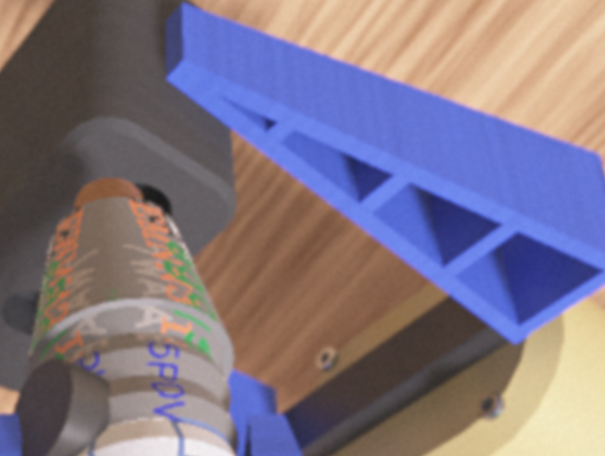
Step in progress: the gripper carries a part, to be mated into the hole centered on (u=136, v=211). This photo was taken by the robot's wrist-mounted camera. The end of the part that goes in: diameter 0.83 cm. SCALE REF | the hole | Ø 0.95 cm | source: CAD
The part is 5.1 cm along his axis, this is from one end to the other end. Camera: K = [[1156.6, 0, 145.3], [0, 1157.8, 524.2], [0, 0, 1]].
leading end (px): (108, 203)
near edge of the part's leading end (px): (108, 177)
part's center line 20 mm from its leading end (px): (125, 329)
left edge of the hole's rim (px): (101, 210)
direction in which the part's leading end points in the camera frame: [-0.11, -0.85, 0.52]
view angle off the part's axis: 43.0°
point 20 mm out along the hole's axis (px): (136, 324)
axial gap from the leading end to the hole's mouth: 9.9 mm
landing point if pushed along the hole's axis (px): (109, 147)

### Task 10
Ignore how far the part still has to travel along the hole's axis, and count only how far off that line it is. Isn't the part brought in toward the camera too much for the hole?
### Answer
Yes

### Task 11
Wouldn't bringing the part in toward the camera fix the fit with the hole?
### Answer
No

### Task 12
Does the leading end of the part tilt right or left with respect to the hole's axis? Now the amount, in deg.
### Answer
left, 6.1°

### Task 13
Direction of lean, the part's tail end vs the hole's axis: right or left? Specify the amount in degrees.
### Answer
right, 6.1°

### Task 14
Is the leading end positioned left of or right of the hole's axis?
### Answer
left

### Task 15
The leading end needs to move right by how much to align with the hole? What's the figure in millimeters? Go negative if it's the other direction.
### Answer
3.6
